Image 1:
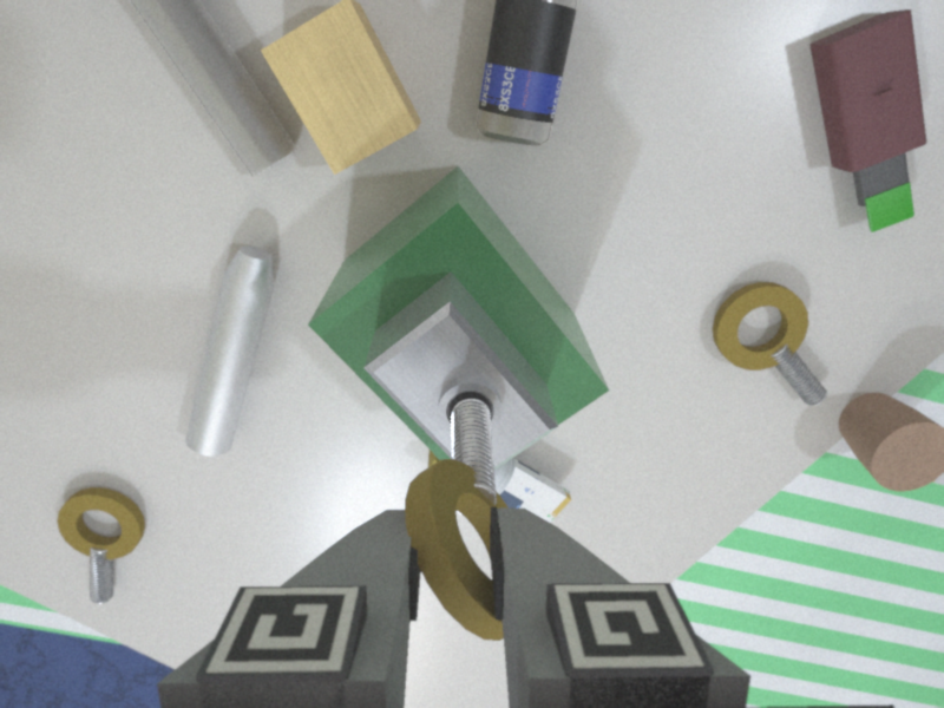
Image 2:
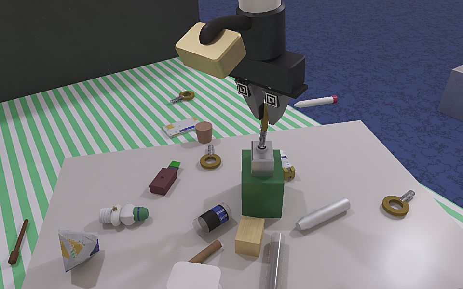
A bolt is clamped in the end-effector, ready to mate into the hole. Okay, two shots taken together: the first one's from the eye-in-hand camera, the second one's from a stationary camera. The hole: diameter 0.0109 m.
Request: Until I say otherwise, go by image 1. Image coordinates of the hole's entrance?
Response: [470, 411]
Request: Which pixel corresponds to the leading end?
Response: [471, 413]
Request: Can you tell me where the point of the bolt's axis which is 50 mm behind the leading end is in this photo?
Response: [476, 571]
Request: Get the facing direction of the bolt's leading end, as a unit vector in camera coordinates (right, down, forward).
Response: [-0.02, -0.52, 0.85]
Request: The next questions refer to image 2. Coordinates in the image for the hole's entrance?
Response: [261, 146]
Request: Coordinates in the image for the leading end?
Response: [261, 146]
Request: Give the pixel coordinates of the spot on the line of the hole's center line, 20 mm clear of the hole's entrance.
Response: [262, 134]
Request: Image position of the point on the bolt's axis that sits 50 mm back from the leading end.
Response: [265, 112]
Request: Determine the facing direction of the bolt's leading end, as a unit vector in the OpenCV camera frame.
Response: [-0.06, 0.86, 0.51]
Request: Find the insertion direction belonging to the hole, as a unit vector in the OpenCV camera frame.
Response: [0.02, 0.81, 0.59]
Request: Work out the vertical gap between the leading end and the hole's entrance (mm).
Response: 0.7 mm
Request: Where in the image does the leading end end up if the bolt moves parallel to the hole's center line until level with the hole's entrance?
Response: [261, 146]
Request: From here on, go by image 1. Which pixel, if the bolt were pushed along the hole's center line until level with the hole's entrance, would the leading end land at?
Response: [471, 412]
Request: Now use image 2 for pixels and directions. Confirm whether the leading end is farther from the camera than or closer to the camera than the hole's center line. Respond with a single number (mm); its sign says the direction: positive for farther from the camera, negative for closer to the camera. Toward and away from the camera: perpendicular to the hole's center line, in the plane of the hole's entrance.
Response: +0.3
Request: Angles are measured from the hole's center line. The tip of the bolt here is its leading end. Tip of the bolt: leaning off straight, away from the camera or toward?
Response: Toward
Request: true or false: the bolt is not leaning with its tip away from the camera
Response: true
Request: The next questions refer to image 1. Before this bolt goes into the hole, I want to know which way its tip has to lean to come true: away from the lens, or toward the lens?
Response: Away from the lens
